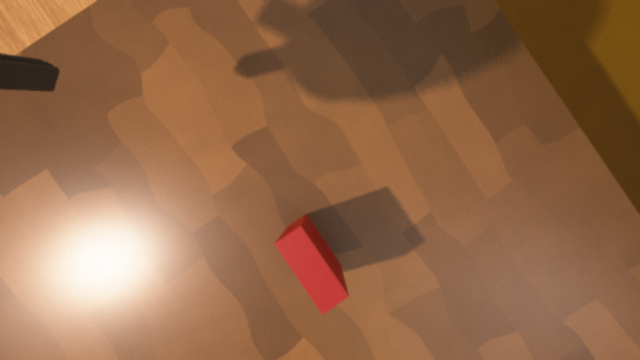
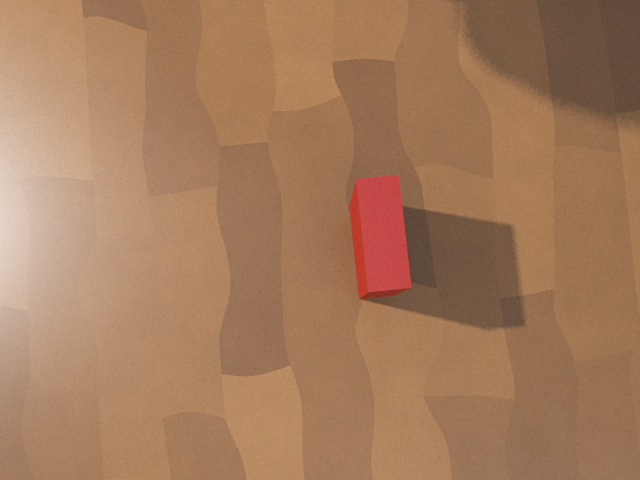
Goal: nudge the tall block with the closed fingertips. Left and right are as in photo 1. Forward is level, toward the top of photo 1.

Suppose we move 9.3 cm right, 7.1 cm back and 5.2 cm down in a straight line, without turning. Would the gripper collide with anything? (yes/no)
no
